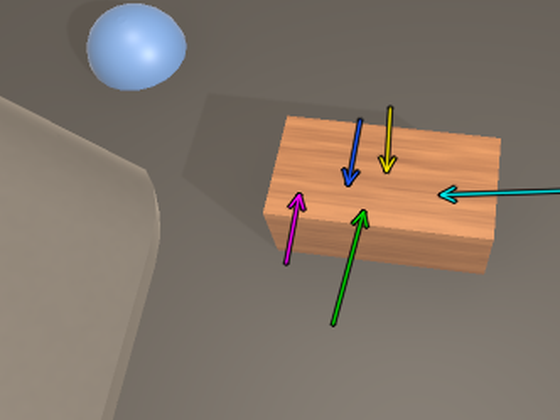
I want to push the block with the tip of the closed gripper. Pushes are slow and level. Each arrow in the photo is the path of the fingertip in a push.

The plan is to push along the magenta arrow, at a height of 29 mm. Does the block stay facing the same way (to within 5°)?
No.
